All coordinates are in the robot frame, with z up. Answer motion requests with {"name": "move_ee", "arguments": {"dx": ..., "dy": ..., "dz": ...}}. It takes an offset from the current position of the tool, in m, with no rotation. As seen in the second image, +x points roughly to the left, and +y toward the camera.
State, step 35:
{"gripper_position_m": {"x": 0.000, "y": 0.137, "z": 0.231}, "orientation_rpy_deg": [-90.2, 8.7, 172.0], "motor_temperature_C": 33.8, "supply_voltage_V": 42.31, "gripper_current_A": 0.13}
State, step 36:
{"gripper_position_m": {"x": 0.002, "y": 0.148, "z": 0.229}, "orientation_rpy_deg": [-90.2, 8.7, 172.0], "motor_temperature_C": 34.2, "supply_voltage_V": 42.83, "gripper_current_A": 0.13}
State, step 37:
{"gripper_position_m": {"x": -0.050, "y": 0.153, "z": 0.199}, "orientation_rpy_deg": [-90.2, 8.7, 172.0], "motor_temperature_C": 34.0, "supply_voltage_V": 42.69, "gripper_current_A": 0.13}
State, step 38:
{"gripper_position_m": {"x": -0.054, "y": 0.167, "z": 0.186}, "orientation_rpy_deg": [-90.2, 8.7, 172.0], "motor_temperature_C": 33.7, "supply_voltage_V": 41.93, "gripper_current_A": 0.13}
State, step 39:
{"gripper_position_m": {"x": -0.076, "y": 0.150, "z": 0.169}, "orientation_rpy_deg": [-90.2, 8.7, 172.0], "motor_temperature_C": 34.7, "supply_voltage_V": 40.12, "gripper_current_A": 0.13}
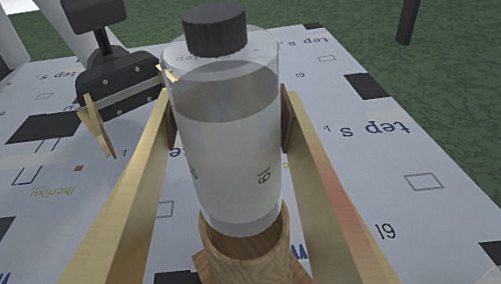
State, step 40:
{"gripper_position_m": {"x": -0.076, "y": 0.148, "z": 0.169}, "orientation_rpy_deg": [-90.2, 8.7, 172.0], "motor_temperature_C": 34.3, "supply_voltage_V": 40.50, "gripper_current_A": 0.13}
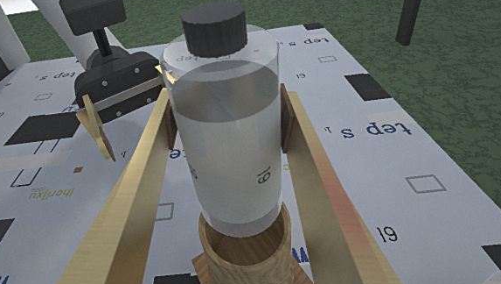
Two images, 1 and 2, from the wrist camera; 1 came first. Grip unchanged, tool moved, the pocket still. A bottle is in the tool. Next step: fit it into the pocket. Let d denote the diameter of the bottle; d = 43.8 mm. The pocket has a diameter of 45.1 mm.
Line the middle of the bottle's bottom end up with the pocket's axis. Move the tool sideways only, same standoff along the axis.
{"name": "move_ee", "arguments": {"dx": 0.000, "dy": 0.003, "dz": 0.000}}
